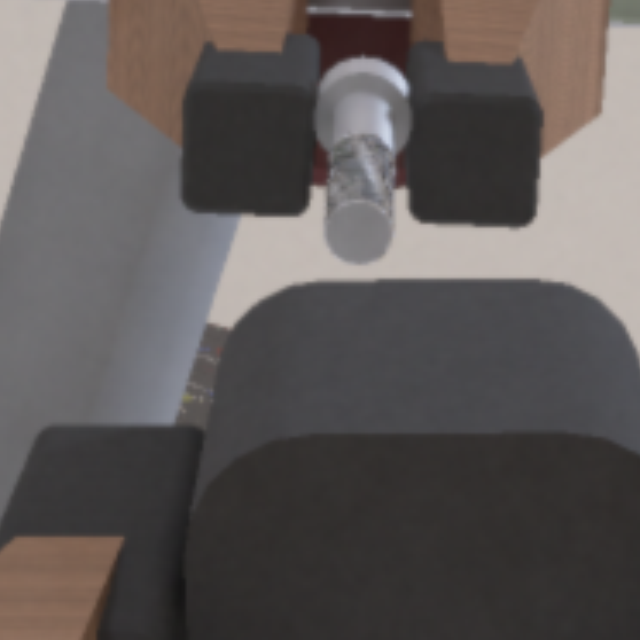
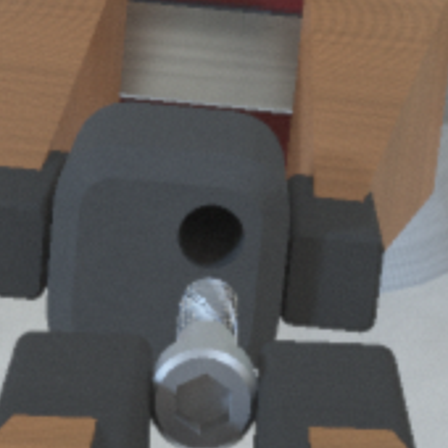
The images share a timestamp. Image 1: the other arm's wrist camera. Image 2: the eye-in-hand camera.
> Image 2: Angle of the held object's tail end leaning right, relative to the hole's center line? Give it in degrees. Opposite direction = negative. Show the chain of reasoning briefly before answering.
Leading end at [208, 305]
20 mm back along its center line: [204, 378]
If it were straight, that would be at [204, 397]
The difference has a component of 0.3 px left
At about 16.9 px/mm, that's 0.3 / 16.9 = 0.0 mm
Its tail end leans asin(0.0 / 20) = 0° that way
Answer: 0
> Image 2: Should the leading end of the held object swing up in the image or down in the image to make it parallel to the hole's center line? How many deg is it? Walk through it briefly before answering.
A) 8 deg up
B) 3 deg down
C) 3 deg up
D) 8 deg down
Leading end at [208, 305]
20 mm back along its center line: [204, 378]
If it were straight, that would be at [204, 397]
The difference has a component of 19.2 px up in the image
At about 16.07 px/mm, that's 19.2 / 16.07 = 1.2 mm
Its tail end leans asin(1.2 / 20) = 3° that way, so its leading end points down in the image
Answer: C
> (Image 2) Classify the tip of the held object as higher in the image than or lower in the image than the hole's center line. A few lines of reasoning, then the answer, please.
Leading end at [208, 305], hole at [211, 237]
Gap along the axis ≈ 24.2 mm
Pushed straight in, it lands at [212, 223]
Its miss has a component of 13.6 px up in the image
Scale that way ≈ 11.99 px/mm
Offset = 13.6 / 11.99 = 1.1 mm
Answer: Higher
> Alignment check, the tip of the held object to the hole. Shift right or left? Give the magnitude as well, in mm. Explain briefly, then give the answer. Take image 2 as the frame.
Leading end at [208, 305], hole at [211, 237]
Gap along the axis ≈ 24.2 mm
Pushed straight in, it lands at [212, 223]
Its miss has a component of 1.5 px right
Scale that way ≈ 12.33 px/mm
Offset = 1.5 / 12.33 = 0.1 mm
Answer: 0.1 mm left
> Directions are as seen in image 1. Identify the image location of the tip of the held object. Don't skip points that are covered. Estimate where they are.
[358, 233]
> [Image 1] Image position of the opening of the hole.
[355, 398]
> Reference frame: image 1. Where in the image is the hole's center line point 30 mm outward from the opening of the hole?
[359, 225]
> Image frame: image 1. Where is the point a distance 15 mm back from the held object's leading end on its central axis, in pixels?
[361, 152]
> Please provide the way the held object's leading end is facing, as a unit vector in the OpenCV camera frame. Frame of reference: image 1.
[0.01, 0.39, -0.92]
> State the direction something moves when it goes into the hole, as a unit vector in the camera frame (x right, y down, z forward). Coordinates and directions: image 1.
[0.02, 0.33, -0.94]
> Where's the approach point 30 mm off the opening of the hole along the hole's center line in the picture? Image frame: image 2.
[205, 345]
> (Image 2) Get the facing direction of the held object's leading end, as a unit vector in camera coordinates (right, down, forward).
[0.03, -0.21, 0.98]
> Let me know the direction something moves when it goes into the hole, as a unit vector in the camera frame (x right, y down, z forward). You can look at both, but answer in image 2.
[0.03, -0.27, 0.96]
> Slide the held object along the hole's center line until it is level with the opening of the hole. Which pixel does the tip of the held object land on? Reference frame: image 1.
[354, 375]
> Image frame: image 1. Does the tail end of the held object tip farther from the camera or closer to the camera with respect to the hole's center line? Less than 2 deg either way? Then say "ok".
Closer
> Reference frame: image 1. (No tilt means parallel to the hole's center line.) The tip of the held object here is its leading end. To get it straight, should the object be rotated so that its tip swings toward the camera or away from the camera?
Toward the camera
